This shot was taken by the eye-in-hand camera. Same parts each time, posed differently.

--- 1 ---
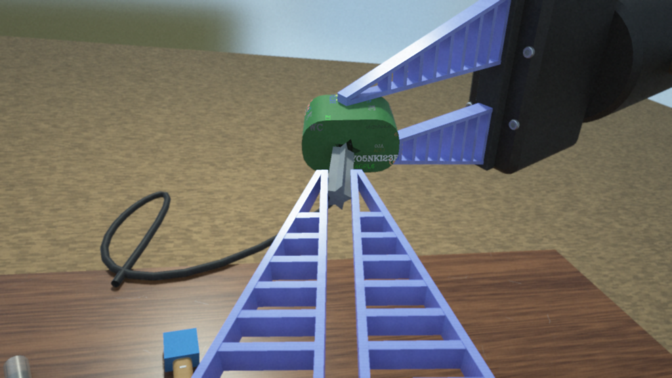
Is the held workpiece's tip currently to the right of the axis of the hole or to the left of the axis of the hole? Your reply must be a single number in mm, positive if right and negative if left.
-1.5
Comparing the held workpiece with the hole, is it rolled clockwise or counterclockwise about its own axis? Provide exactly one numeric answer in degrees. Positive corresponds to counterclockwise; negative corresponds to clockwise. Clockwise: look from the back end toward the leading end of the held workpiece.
0.0
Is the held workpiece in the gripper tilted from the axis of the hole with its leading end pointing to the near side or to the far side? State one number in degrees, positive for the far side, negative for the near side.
6.9
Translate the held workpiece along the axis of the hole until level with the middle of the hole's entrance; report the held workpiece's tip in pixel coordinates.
(342, 149)
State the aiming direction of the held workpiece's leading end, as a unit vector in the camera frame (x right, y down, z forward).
[0.05, -0.43, 0.90]

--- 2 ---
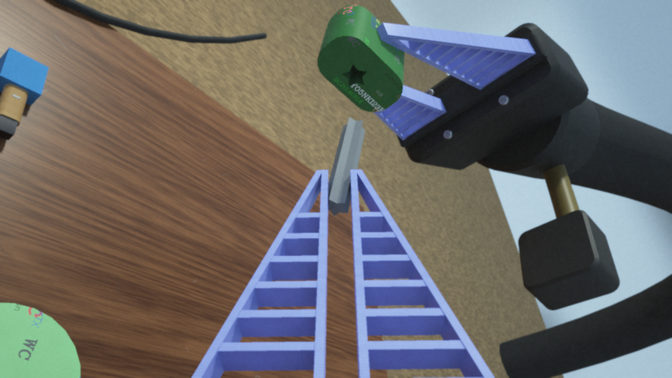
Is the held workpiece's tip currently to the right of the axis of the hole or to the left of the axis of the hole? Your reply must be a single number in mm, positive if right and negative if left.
2.7
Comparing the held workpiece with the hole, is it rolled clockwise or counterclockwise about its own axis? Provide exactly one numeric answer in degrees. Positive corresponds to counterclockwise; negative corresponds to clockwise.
17.8
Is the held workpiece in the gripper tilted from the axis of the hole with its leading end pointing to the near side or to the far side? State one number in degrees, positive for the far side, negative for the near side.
-4.2
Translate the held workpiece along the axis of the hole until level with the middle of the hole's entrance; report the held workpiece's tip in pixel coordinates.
(361, 83)
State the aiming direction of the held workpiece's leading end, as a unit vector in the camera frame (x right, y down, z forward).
[0.18, -0.75, 0.63]

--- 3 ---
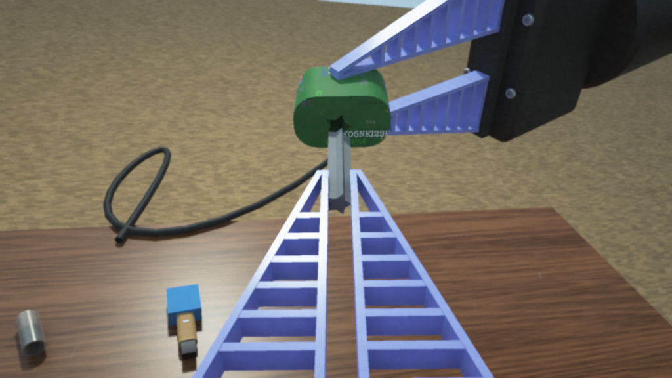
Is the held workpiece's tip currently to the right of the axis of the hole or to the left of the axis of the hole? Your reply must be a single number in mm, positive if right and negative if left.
0.0
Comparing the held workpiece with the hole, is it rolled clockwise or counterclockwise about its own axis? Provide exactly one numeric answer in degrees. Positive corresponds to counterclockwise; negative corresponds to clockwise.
0.0
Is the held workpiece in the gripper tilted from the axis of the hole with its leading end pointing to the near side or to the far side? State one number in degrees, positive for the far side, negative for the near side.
0.0
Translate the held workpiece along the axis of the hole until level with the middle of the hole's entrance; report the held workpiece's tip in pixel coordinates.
(338, 126)
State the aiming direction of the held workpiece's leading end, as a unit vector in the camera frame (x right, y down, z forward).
[0.00, -0.62, 0.78]

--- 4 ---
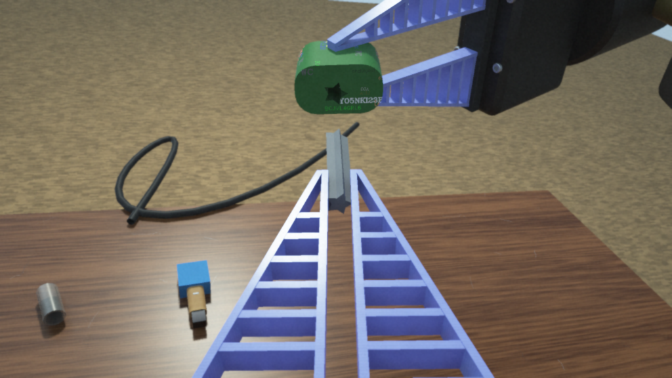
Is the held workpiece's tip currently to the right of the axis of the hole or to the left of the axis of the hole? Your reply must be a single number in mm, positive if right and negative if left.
0.2
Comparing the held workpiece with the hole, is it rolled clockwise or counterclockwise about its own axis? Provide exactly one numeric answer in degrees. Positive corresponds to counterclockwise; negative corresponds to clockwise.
-0.8
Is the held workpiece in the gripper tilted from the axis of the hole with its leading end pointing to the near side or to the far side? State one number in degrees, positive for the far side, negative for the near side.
0.6
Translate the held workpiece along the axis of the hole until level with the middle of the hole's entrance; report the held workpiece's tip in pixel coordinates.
(335, 98)
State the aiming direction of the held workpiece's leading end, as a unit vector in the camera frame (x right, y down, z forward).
[-0.03, -0.61, 0.79]

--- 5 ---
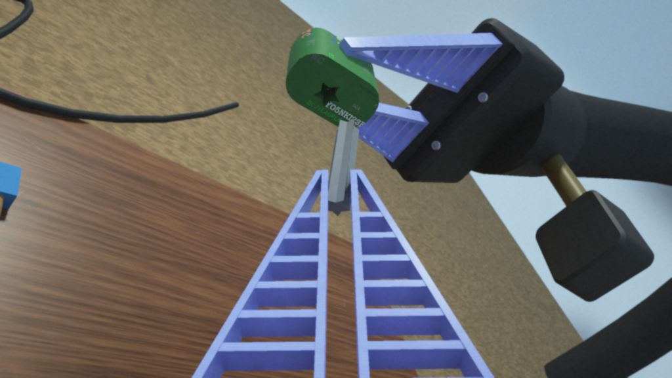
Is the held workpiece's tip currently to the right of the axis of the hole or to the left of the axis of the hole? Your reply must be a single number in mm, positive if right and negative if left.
6.4
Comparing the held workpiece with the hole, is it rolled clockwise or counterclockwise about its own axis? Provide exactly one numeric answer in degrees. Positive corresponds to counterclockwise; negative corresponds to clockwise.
21.8
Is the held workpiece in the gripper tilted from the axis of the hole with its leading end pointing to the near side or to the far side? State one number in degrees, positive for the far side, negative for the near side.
-8.6
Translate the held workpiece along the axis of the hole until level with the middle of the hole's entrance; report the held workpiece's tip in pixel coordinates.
(345, 104)
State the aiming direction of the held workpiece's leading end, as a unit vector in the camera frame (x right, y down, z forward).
[0.11, -0.74, 0.66]

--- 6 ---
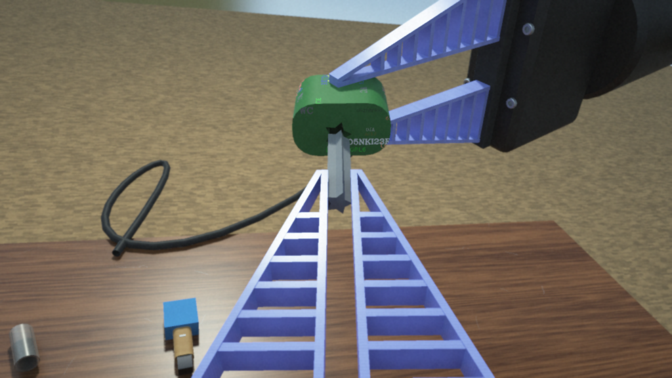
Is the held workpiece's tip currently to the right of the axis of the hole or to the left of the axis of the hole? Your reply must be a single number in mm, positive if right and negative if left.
0.1
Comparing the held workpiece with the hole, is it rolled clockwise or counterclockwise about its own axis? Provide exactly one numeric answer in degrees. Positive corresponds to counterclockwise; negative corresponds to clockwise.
0.0
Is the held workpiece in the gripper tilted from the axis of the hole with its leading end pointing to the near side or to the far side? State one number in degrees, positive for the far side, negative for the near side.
0.0
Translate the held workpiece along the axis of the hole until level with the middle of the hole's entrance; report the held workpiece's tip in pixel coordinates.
(337, 134)
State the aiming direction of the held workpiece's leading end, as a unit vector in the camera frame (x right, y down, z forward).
[0.00, -0.60, 0.80]

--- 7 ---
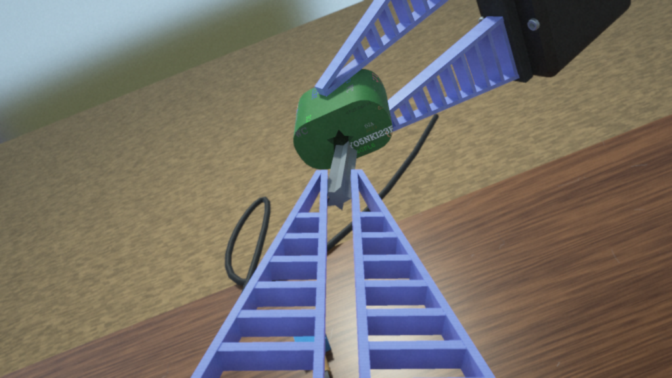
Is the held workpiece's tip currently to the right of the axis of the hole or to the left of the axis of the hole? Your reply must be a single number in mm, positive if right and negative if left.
1.7
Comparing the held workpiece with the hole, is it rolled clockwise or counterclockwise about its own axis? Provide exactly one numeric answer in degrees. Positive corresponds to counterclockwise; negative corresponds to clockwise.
-22.6
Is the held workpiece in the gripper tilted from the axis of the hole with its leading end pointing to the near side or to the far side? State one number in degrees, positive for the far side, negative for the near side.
11.7
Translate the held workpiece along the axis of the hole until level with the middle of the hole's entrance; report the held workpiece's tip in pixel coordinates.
(345, 149)
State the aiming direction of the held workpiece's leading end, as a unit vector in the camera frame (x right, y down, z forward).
[0.09, -0.45, 0.89]
